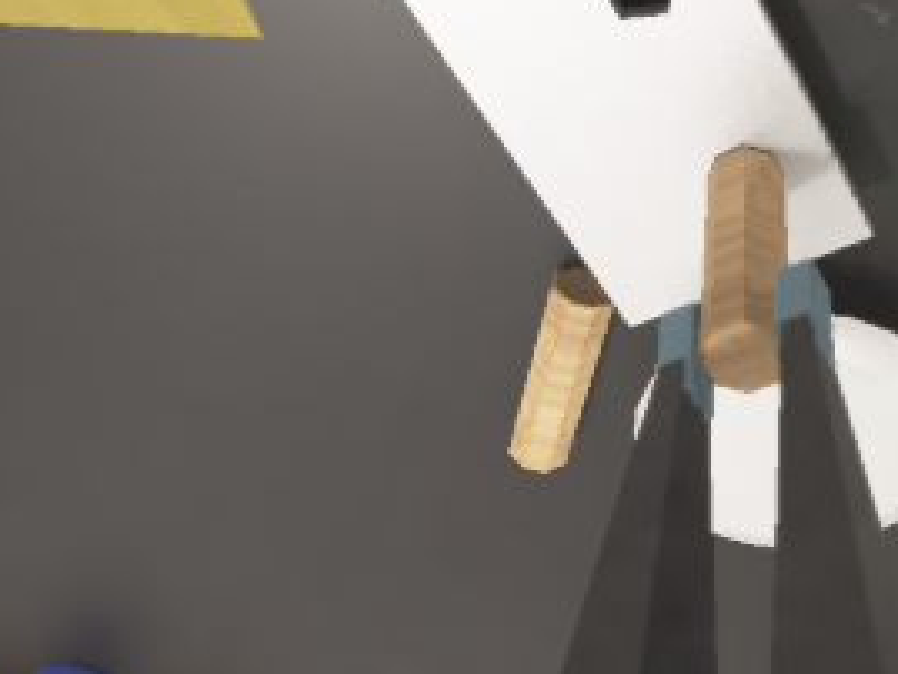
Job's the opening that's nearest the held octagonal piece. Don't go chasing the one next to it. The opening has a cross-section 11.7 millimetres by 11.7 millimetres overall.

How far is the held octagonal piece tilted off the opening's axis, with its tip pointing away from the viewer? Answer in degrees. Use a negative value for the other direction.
0.0
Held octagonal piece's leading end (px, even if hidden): (745, 179)
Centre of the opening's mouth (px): (745, 178)
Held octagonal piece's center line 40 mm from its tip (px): (745, 340)
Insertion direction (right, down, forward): [0.01, -0.63, 0.78]

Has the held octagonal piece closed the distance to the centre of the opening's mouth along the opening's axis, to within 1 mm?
Yes
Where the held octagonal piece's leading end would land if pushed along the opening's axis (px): (745, 178)
